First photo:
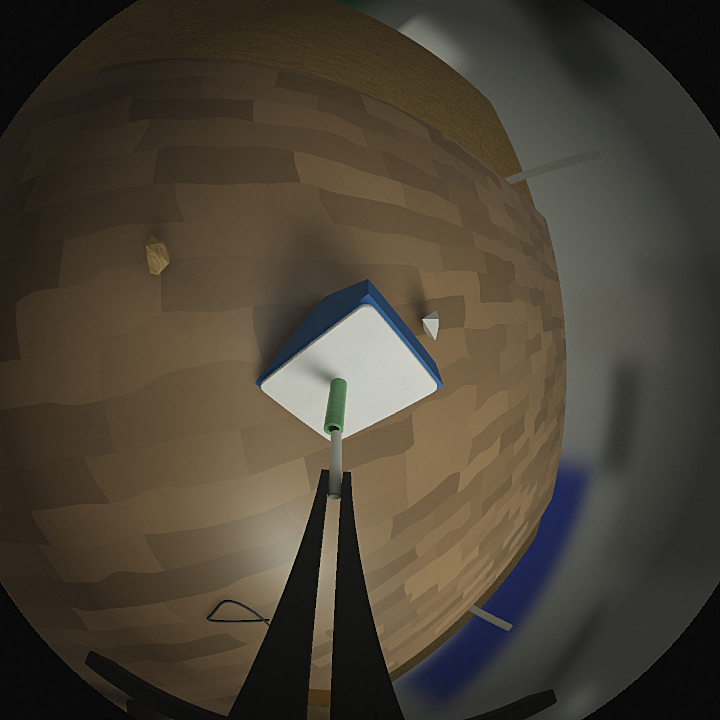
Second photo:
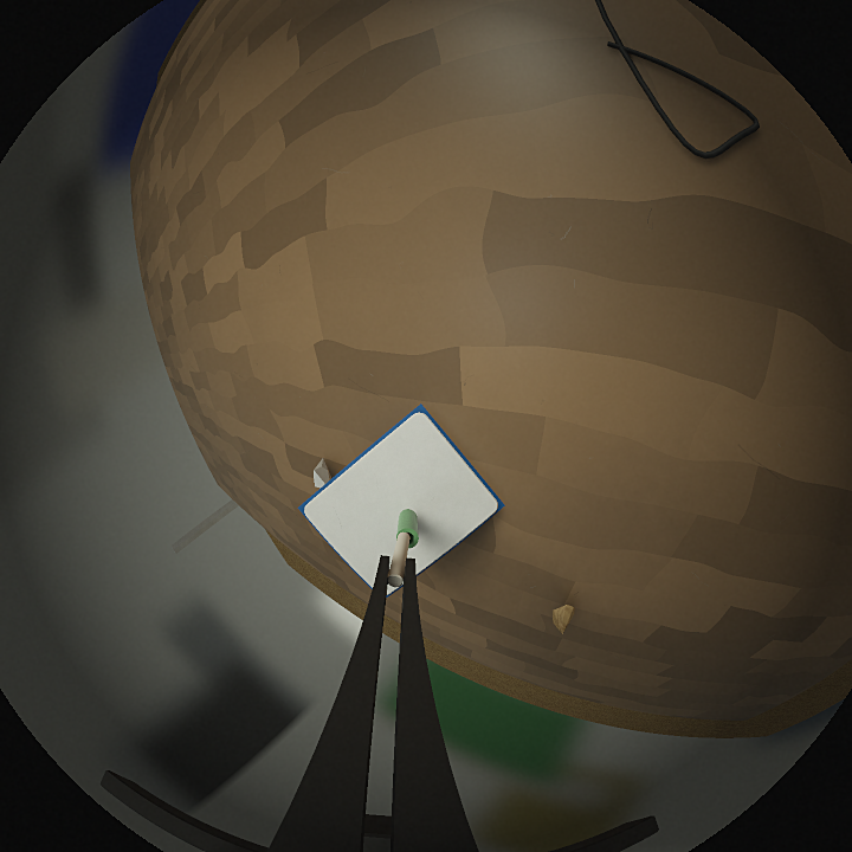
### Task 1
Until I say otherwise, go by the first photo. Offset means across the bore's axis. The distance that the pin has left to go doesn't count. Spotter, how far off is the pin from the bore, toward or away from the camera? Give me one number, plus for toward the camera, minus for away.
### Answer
-1.0 mm
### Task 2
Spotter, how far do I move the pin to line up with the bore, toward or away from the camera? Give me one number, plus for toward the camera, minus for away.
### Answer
+1.0 mm
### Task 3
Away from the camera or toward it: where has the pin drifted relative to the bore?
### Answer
Away from it
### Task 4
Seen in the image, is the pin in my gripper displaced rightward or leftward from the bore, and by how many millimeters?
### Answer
Rightward, 1.9 mm
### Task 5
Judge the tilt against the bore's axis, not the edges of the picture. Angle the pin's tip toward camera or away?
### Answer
toward
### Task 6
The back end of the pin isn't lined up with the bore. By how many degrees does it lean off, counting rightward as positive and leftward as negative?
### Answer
+3°
